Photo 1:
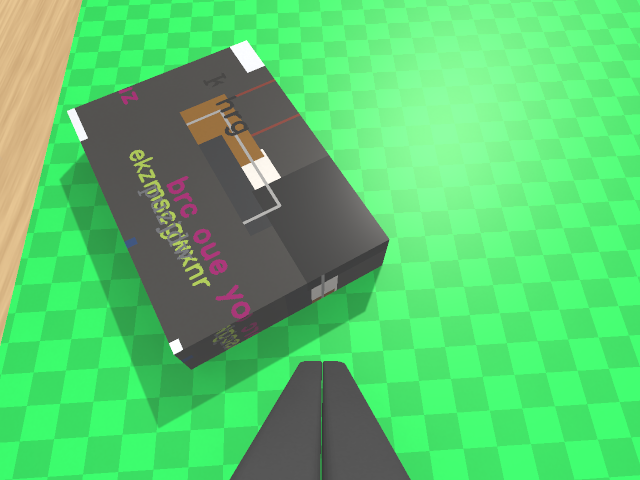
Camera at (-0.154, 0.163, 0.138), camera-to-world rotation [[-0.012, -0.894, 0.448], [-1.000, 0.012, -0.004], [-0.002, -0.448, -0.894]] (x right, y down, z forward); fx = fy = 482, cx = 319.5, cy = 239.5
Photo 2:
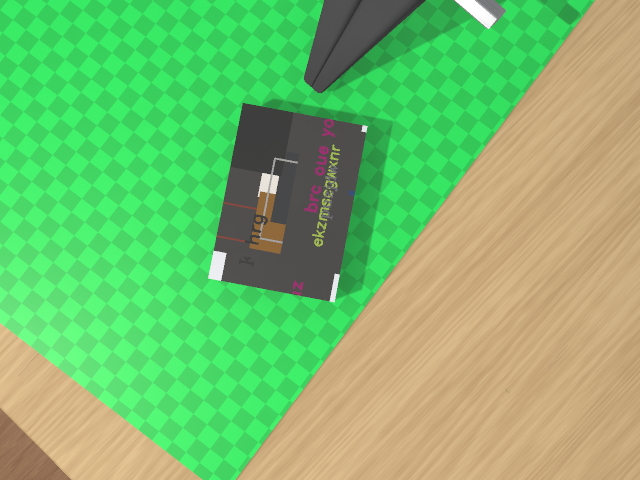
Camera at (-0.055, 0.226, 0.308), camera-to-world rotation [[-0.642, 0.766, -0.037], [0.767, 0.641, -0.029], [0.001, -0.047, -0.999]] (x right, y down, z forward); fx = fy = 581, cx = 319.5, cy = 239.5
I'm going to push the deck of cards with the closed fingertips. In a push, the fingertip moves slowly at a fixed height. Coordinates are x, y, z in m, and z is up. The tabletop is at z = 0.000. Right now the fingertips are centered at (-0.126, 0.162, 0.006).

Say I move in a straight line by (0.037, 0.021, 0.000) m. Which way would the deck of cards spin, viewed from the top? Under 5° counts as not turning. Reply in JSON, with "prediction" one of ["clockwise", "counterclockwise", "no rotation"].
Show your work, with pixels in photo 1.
The push goes from (322, 366) to (252, 243).
In photo 1, it goes mostly up.
The center of mass is at (222, 187). Projected to the push's height, it's at (223, 192).
The push's line passes through the center of mass.
Pushing up, through the center of mass, slides it with almost no turn.
Answer: {"prediction": "no rotation"}
